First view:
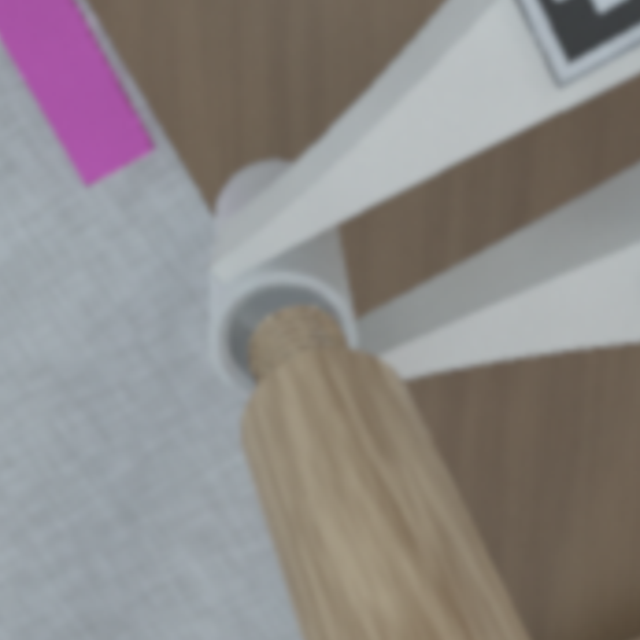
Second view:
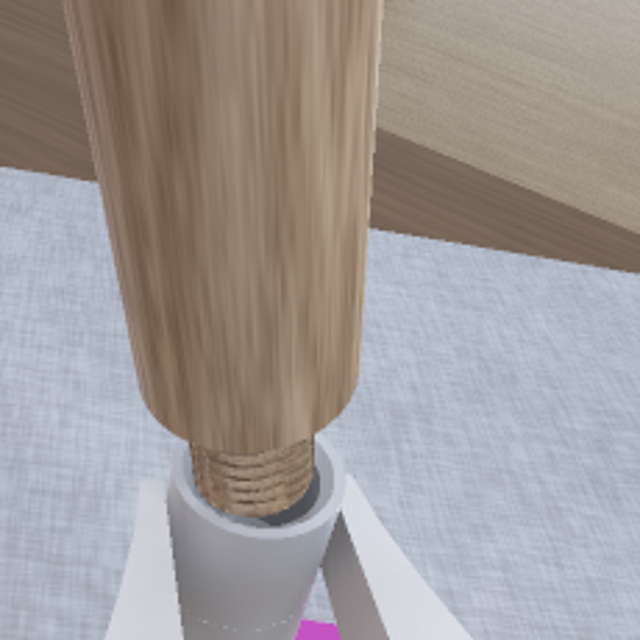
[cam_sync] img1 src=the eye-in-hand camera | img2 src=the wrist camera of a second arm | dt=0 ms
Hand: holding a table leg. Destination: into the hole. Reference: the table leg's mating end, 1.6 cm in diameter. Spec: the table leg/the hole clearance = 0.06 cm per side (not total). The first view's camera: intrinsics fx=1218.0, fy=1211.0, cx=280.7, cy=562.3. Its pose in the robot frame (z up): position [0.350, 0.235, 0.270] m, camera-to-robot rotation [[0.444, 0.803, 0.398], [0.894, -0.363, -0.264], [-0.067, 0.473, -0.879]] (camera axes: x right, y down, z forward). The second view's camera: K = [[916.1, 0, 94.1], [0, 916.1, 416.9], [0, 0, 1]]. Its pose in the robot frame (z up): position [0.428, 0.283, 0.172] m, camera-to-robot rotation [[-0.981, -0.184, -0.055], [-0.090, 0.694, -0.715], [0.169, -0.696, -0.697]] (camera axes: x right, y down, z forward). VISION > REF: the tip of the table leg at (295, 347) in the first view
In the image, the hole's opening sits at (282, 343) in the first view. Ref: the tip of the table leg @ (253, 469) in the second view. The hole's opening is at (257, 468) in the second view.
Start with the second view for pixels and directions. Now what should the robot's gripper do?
Swing the table leg's tail end 9.3° right and 8.0° away from the camera, pivoting on its tip. Move the table leg 0.6 mm right and 1.9 mm away from the camera. Then slide it straight in.

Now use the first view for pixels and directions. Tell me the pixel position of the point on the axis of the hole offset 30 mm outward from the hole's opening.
(287, 436)

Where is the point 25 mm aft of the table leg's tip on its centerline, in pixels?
(332, 440)

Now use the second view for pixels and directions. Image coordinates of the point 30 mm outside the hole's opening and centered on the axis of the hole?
(298, 290)

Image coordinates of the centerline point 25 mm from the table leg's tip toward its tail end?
(244, 338)

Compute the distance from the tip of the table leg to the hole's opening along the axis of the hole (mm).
1.7 mm

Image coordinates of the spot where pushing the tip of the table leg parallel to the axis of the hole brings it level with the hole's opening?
(251, 477)

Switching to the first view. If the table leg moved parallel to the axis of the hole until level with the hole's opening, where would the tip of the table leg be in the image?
(295, 343)

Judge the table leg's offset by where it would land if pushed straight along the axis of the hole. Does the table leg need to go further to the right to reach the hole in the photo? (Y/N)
N

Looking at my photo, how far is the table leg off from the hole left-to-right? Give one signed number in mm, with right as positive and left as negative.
+2.0 mm
